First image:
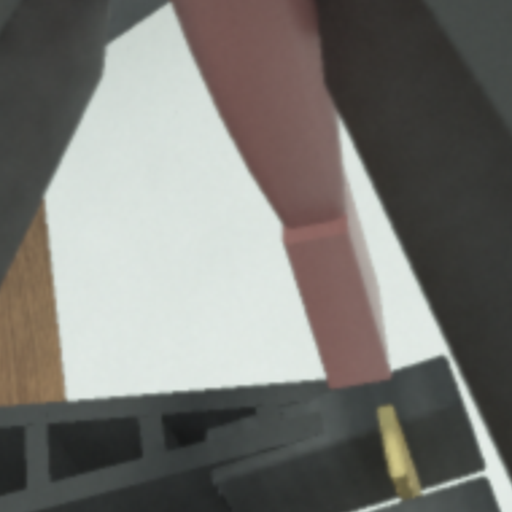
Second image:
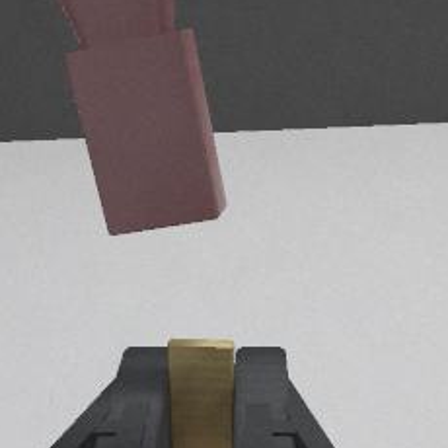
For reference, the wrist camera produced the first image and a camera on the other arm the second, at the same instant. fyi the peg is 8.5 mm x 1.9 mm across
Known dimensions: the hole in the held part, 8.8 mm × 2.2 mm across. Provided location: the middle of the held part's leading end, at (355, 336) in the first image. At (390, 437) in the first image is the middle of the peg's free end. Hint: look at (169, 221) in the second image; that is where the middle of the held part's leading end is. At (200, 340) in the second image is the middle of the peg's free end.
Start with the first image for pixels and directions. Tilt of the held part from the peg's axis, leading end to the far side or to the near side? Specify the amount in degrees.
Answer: 10.7 degrees to the near side
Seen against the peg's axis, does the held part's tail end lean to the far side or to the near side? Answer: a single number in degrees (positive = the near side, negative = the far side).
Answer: -10.7
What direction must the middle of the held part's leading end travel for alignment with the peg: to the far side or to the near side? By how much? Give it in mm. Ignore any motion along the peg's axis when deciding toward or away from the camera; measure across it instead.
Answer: 4 mm to the near side
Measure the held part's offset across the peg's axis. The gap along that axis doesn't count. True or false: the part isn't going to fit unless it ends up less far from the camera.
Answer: True
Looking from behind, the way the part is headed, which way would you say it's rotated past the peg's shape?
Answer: Clockwise.
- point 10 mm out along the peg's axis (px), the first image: (374, 390)
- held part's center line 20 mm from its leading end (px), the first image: (313, 198)
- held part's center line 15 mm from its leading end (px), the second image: (140, 93)
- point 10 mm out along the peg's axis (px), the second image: (199, 264)
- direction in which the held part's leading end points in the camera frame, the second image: [0.18, 0.92, 0.34]
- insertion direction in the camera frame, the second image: [0.00, 0.93, 0.37]
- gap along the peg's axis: 15 mm
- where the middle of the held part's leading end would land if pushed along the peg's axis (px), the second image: (172, 340)
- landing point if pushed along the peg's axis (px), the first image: (381, 409)
